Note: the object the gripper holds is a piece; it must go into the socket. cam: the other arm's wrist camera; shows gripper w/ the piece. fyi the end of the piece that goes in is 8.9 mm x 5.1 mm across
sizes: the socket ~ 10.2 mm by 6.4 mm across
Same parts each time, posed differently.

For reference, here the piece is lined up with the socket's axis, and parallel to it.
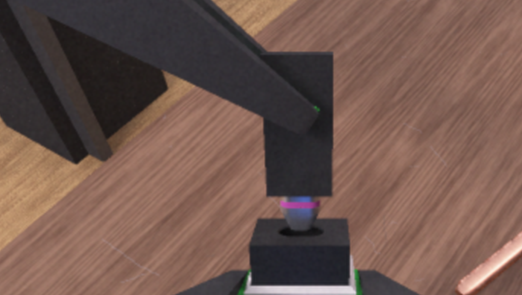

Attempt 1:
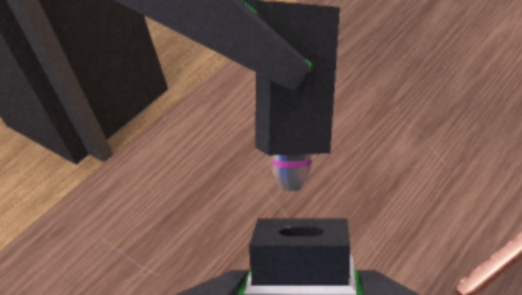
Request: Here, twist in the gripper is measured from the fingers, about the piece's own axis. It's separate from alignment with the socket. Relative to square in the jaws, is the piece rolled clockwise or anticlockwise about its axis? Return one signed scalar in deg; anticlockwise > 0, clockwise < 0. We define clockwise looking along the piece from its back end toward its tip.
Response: +32

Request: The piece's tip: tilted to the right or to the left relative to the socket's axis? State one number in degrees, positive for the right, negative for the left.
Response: -4

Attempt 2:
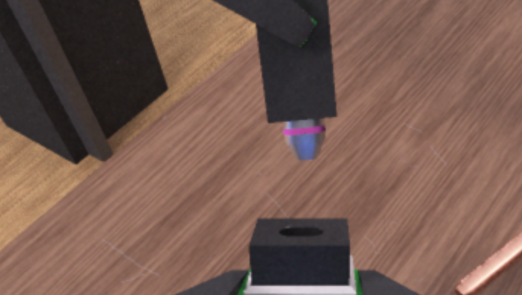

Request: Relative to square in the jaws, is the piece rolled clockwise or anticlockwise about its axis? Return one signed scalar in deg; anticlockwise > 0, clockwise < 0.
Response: 0

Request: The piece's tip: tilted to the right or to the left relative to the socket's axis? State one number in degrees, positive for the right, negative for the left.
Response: +5

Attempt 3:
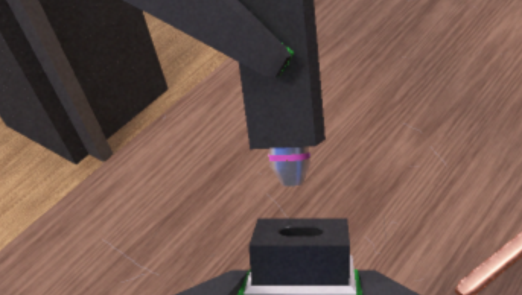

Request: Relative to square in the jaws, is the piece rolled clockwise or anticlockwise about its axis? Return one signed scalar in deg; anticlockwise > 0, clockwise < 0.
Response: 0

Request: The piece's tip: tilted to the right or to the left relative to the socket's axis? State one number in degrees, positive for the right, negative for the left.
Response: +5

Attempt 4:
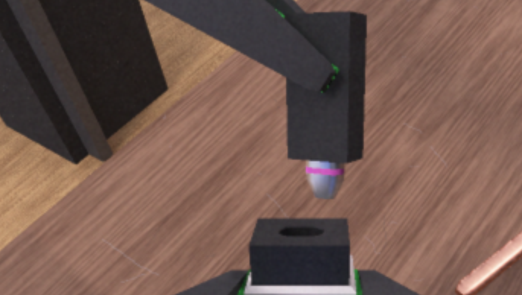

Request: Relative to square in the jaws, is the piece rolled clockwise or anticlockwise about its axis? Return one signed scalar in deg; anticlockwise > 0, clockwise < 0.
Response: -7

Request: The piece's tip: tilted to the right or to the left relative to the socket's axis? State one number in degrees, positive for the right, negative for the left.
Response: 0
